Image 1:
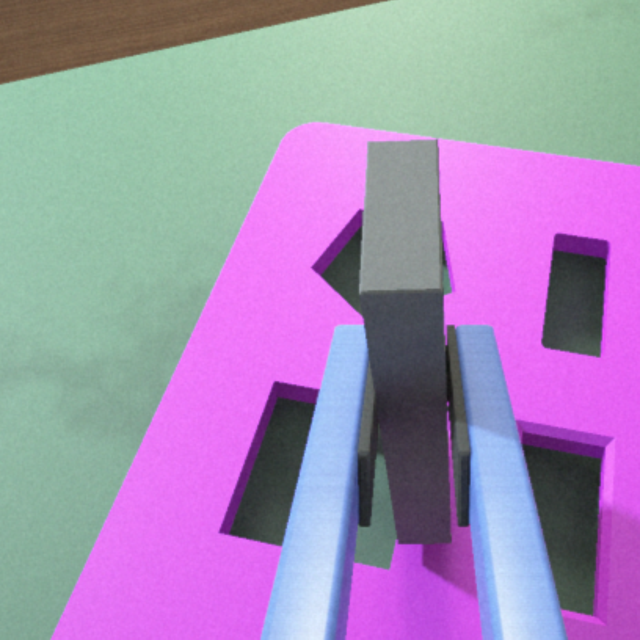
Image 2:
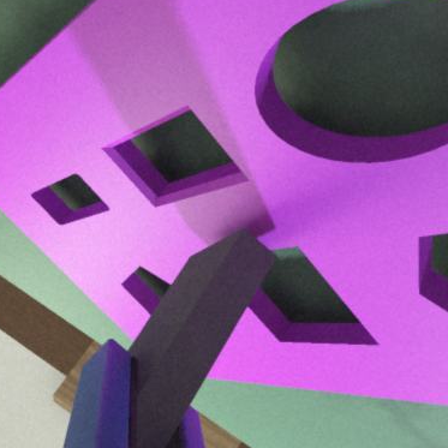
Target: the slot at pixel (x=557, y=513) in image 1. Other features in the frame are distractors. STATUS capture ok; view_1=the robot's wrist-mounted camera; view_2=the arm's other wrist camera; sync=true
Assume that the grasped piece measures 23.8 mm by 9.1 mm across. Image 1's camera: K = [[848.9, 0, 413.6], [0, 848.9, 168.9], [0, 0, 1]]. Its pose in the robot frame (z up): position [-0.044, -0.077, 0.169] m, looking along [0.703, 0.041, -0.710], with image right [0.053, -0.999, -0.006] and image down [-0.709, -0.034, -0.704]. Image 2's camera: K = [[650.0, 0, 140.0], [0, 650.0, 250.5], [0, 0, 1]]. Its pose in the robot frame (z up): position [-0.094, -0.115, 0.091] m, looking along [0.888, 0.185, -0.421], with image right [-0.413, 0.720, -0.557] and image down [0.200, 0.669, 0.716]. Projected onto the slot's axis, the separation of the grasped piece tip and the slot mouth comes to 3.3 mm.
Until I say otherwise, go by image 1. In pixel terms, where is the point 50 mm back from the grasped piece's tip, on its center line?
(411, 319)
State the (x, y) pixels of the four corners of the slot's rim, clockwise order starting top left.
(523, 427), (607, 443), (598, 614), (502, 593)
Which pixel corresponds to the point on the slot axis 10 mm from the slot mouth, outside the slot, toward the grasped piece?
(564, 489)
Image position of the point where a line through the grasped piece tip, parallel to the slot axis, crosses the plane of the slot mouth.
(424, 484)
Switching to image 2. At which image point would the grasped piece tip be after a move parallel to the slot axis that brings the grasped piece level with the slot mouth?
(238, 244)
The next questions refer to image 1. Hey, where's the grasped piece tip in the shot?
(424, 476)
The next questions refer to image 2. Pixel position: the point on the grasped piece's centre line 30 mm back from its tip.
(160, 367)
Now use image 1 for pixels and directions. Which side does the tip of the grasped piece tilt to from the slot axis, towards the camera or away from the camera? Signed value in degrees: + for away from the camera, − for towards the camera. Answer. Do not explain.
1
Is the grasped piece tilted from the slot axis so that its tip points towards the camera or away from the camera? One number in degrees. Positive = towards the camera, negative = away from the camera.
-1
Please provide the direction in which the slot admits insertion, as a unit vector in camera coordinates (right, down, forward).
[0.01, 0.70, 0.71]
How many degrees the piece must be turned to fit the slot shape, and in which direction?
12° clockwise
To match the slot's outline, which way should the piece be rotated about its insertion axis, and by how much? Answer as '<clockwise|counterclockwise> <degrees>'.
clockwise 12
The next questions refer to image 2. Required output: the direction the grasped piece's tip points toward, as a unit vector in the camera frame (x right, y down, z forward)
[0.52, -0.74, 0.43]
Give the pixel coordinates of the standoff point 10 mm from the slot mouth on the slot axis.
(142, 195)
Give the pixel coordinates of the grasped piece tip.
(230, 255)
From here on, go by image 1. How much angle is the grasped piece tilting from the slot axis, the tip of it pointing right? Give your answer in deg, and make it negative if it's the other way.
2
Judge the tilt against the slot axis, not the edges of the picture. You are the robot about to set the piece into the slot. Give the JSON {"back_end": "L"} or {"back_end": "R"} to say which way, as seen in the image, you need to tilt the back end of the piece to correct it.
{"back_end": "R"}
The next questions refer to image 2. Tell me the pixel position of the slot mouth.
(169, 162)
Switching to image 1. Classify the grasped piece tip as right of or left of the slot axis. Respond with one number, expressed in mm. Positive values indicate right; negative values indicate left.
-24.3
